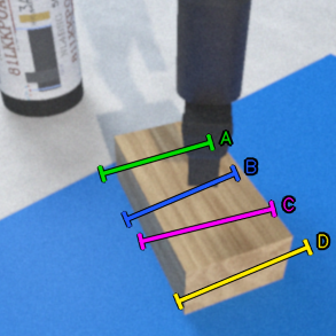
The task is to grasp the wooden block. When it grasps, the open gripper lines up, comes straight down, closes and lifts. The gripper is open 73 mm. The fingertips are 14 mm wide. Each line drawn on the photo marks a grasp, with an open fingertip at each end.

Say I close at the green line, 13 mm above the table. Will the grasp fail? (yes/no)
no
